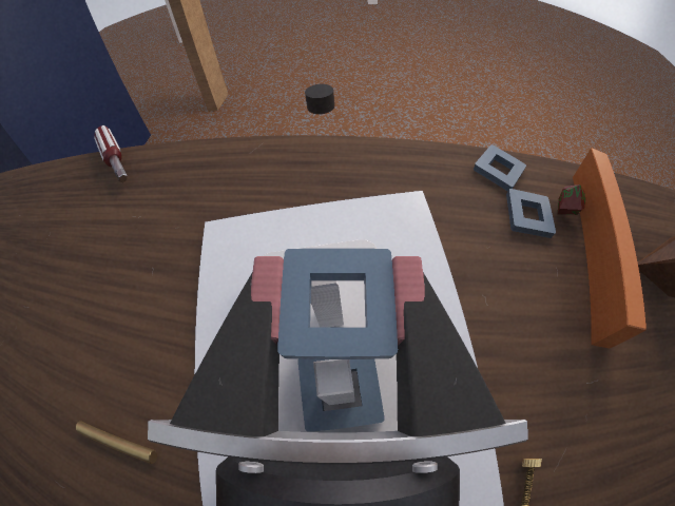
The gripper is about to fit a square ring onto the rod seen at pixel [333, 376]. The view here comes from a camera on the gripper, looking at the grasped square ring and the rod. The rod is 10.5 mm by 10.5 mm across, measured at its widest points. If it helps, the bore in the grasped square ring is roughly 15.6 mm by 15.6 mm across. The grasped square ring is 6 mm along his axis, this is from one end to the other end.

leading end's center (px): [337, 306]
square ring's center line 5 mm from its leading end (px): [337, 300]
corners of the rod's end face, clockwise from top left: [315, 363], [347, 358], [351, 389], [319, 394]
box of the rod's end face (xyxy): [315, 358, 351, 394]
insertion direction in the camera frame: [0.06, 0.51, 0.86]
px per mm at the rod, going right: 3.5
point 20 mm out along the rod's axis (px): [326, 363]
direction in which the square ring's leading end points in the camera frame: [0.00, 0.45, 0.89]
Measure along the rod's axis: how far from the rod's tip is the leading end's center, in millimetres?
Unclear when looking along the axis: probably 0 to 10 mm. A side view would settle it.
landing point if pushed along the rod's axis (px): [338, 312]
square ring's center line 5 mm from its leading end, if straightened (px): [336, 299]
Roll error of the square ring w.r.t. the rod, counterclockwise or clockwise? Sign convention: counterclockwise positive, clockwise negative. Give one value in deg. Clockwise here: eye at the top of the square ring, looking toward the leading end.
-7
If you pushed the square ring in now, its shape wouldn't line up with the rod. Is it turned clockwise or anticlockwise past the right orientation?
It's turned clockwise past it.
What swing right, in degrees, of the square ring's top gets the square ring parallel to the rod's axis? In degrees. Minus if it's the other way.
-3
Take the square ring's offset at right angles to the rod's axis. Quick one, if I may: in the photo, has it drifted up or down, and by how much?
Up, 19.6 mm
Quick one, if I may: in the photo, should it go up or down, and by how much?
Down, 19.6 mm
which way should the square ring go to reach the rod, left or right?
left
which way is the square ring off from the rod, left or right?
right
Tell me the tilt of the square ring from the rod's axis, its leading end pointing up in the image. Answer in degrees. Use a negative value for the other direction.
3
